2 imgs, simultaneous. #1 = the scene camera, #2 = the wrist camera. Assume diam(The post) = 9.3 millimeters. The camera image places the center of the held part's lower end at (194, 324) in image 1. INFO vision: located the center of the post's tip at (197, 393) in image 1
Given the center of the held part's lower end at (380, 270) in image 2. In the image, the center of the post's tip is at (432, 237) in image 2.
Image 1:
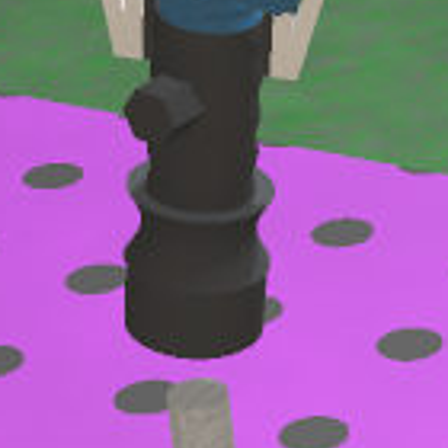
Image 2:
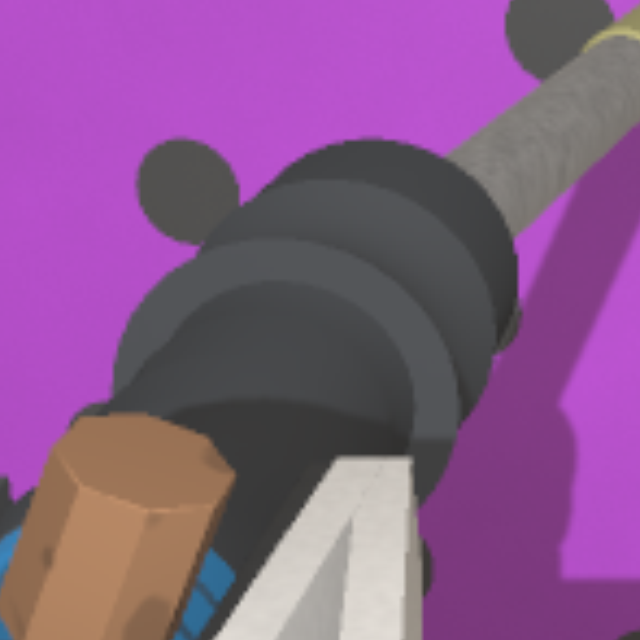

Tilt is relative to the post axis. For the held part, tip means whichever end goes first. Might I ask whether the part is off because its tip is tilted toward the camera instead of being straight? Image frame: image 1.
No

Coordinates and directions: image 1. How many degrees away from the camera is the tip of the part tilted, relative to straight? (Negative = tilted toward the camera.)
3°
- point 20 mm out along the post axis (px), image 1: (181, 276)
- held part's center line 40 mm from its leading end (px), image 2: (193, 530)
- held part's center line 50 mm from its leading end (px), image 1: (209, 20)
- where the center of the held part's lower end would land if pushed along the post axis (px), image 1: (202, 389)
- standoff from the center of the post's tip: 11.2 mm

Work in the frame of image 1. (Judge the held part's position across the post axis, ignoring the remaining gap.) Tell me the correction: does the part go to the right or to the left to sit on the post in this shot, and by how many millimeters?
To the left, 0.9 millimeters
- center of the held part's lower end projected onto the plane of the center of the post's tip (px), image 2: (438, 222)

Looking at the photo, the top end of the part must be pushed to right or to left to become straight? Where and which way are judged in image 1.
left

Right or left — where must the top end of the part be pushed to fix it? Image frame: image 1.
It must be pushed to the left.

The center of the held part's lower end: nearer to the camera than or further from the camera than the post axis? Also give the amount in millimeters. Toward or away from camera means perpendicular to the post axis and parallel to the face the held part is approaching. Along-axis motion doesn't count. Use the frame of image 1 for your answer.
further, 1.1 mm
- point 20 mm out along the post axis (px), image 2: (323, 329)
